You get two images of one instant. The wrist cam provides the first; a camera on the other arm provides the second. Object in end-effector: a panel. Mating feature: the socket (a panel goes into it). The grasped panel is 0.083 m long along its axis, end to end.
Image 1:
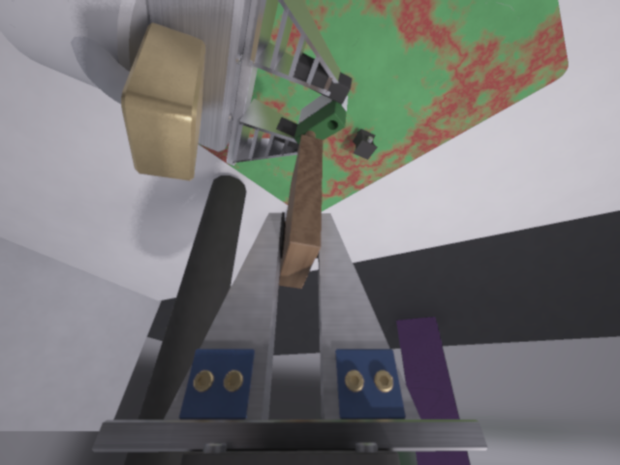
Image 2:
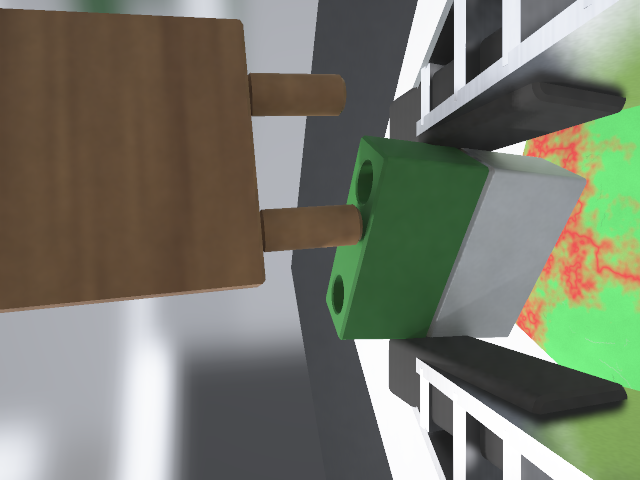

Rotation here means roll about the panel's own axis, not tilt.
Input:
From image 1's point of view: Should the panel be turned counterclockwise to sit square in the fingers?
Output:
yes
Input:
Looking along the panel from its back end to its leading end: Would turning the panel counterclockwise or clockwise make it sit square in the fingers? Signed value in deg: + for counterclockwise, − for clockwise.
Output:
+12
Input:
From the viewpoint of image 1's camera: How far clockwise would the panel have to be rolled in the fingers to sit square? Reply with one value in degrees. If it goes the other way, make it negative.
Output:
-12
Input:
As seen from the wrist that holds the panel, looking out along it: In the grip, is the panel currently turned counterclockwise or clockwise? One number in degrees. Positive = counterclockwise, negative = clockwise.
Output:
-12
